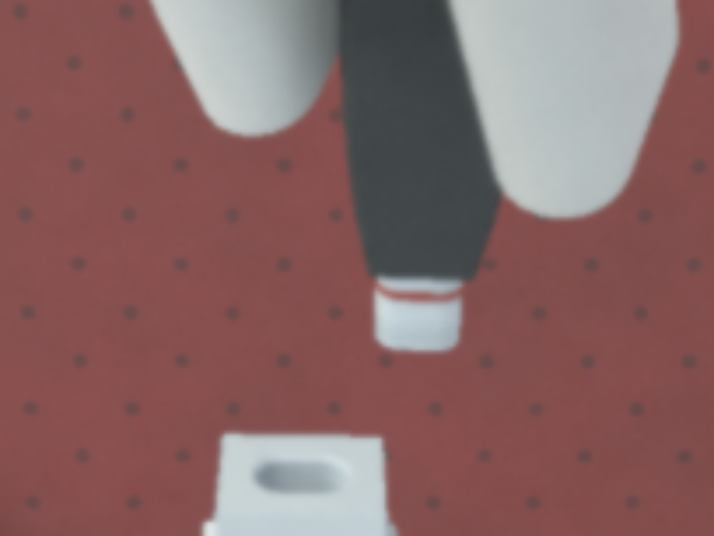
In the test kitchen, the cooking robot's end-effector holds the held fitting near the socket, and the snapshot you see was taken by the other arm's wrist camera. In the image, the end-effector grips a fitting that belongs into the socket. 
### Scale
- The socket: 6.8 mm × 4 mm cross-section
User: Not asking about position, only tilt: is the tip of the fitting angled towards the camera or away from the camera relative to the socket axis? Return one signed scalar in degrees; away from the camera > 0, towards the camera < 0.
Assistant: 0.0
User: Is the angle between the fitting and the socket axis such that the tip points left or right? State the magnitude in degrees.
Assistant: 0.4° left
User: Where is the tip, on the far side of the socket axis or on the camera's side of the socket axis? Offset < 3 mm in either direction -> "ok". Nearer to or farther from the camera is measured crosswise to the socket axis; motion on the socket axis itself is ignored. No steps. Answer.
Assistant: far side
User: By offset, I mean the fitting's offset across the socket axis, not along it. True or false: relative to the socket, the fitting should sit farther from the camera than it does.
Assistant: False
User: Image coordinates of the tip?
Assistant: (416, 337)
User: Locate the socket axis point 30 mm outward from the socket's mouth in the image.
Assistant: (308, 102)
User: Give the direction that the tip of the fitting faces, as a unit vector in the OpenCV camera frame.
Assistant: [-0.03, 0.95, 0.32]
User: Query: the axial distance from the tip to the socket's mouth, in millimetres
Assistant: 5.3
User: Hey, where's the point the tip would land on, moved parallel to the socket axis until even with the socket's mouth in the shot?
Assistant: (414, 395)
